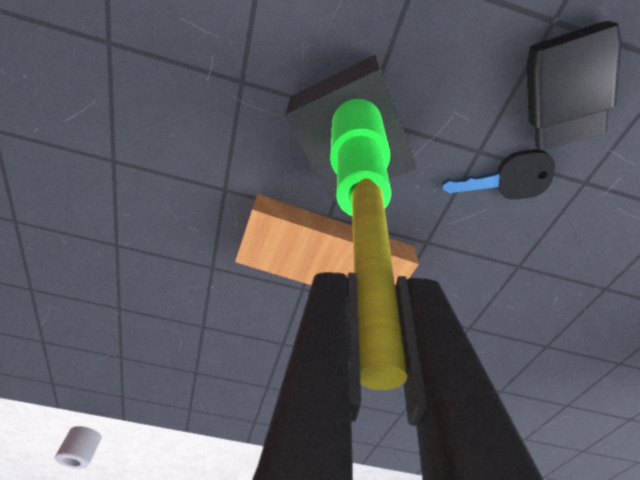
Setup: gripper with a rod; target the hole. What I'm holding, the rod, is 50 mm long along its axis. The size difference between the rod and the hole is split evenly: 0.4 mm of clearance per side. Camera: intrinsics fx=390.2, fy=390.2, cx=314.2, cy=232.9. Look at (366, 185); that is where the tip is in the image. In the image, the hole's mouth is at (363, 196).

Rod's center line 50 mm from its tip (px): (381, 375)
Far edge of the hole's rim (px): (365, 209)
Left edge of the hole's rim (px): (347, 197)
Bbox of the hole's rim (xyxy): [347, 182, 379, 209]
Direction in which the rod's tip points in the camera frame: [0.05, -0.66, 0.75]
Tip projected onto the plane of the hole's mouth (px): (365, 181)
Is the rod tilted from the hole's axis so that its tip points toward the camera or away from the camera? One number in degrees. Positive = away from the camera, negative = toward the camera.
-5
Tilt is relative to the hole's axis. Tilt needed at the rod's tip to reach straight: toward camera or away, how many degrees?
Away, 5°
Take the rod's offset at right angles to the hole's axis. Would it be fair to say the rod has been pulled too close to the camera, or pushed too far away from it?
pulled
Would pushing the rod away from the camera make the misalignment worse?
No
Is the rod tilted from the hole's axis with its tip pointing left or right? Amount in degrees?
Right, 1°
